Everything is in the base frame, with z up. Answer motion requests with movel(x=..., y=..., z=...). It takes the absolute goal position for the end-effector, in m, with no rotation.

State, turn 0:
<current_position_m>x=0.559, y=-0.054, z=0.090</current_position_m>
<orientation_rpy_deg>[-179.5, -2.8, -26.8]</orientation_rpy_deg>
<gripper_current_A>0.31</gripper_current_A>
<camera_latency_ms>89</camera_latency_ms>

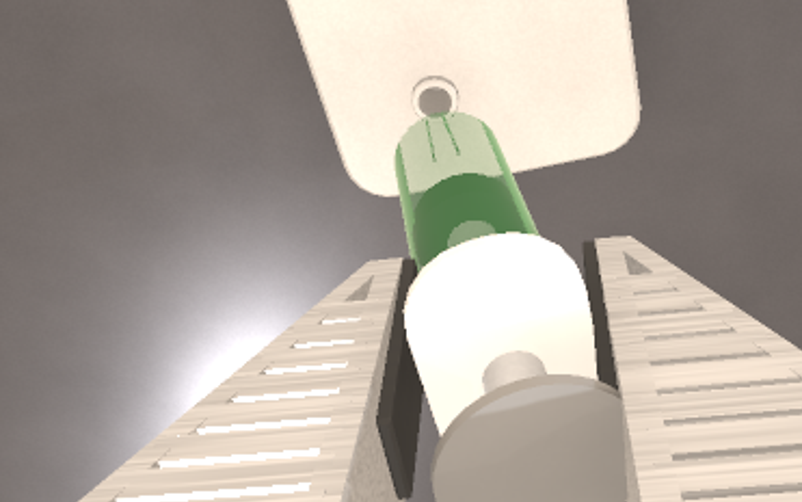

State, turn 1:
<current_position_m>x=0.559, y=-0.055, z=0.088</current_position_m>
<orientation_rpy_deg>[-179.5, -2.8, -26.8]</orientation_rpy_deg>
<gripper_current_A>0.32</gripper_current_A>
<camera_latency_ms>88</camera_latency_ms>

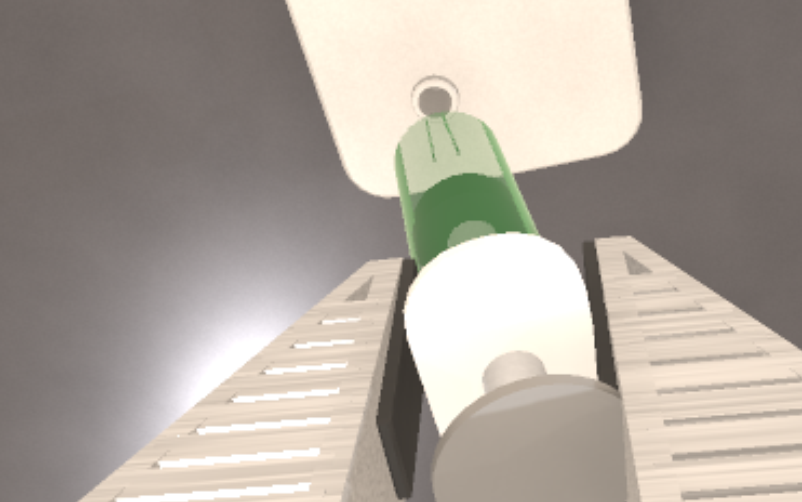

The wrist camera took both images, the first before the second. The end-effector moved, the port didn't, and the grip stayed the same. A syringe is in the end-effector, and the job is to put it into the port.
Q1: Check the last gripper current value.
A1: 0.32 A

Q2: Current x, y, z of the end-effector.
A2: x=0.559, y=-0.055, z=0.088

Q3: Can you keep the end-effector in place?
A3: movel(x=0.559, y=-0.055, z=0.088)

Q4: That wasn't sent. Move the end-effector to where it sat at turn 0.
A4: movel(x=0.559, y=-0.054, z=0.090)
